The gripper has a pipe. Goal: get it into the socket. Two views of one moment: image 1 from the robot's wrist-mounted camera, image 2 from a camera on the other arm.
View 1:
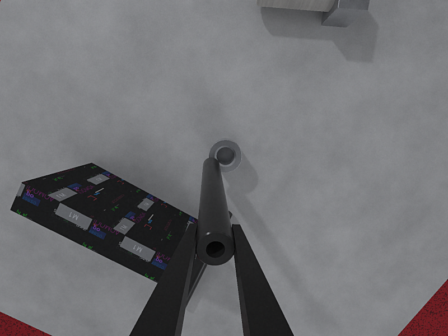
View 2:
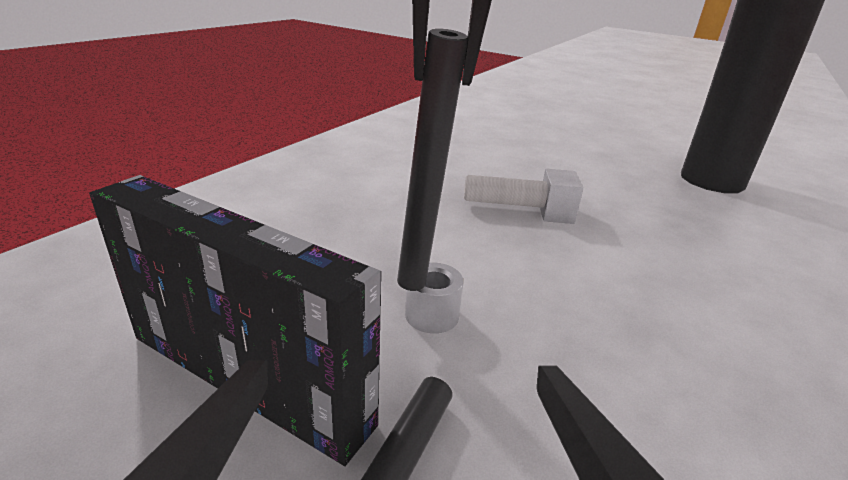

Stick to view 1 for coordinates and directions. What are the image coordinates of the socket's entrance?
(225, 156)

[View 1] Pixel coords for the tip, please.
(211, 165)

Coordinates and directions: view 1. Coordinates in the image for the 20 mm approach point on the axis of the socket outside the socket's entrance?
(225, 159)

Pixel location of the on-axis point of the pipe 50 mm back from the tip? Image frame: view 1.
(212, 183)

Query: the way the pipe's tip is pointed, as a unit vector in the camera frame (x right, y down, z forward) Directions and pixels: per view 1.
[-0.07, -0.27, 0.96]

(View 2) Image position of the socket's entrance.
(435, 277)

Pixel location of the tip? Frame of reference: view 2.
(411, 281)

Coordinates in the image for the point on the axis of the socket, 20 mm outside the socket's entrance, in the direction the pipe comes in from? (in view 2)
(438, 248)

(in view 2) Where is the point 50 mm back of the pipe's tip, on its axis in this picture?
(423, 203)

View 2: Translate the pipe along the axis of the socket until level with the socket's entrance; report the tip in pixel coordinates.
(411, 285)

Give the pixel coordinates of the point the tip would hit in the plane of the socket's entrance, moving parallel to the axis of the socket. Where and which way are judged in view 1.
(211, 165)

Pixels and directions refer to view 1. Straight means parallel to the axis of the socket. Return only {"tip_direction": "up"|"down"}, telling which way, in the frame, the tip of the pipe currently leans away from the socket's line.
{"tip_direction": "up"}

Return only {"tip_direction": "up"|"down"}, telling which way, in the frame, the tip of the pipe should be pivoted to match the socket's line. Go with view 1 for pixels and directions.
{"tip_direction": "down"}

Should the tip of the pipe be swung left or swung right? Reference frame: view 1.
It should be swung right.

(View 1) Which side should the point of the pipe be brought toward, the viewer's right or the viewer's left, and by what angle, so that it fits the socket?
The viewer's right, 4°

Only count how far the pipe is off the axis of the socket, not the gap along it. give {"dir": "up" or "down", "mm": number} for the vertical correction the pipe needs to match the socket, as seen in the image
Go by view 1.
{"dir": "up", "mm": 8.5}

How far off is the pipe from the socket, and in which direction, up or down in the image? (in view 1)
8.5 mm down

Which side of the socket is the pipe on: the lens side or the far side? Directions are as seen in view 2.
the lens side

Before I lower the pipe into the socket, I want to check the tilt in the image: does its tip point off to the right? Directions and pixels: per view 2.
No
